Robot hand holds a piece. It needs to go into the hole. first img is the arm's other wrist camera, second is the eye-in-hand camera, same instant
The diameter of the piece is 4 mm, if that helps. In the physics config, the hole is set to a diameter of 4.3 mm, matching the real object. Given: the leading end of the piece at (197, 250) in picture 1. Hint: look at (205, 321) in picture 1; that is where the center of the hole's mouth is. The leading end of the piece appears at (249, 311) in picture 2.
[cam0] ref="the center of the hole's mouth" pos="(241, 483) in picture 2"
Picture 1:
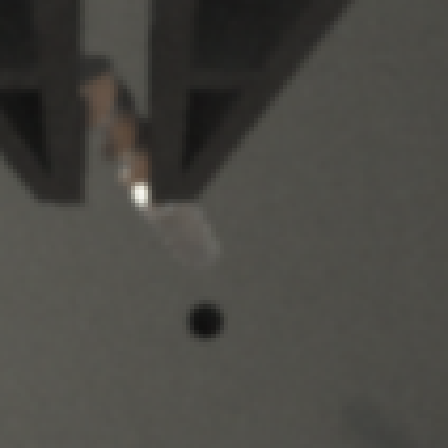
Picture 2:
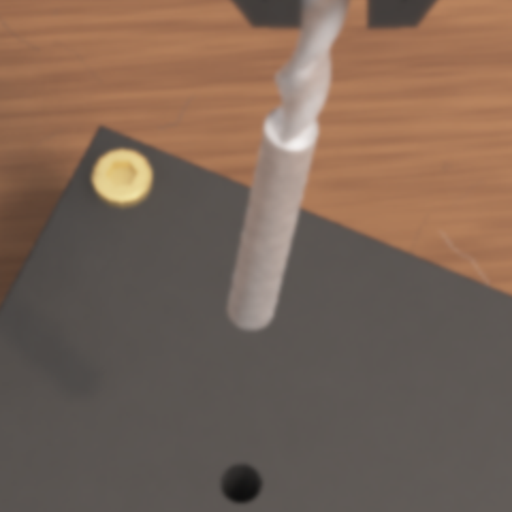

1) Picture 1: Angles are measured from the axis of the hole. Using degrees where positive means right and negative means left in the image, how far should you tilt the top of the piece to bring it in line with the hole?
6°
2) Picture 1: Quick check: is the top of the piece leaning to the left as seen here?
Yes.
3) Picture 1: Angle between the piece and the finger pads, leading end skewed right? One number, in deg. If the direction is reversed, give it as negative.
8
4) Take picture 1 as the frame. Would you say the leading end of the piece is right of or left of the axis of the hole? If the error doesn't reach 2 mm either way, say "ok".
ok
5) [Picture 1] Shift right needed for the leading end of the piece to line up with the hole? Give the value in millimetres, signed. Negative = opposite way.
0.6
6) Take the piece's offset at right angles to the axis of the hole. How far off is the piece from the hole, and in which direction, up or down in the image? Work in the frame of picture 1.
2.1 mm down
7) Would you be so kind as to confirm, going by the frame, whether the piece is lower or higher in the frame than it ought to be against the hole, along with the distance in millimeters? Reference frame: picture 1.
Lower, 2.1 mm
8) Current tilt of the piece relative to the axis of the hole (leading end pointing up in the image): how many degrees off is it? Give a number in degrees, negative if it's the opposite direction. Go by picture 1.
5
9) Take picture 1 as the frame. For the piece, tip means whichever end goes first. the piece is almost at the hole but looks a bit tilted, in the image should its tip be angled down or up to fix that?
its tip should be angled down.
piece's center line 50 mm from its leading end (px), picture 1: (120, 131)
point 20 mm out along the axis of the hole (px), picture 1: (204, 280)
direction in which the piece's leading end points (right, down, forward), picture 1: [0.14, 0.06, 0.99]
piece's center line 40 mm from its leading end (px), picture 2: (310, 44)
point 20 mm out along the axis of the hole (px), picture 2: (242, 417)
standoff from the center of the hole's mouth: 40.9 mm
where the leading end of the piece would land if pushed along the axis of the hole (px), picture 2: (247, 464)
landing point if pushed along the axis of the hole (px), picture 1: (200, 339)
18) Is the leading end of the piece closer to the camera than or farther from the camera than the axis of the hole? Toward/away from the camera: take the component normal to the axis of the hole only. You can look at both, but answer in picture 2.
farther
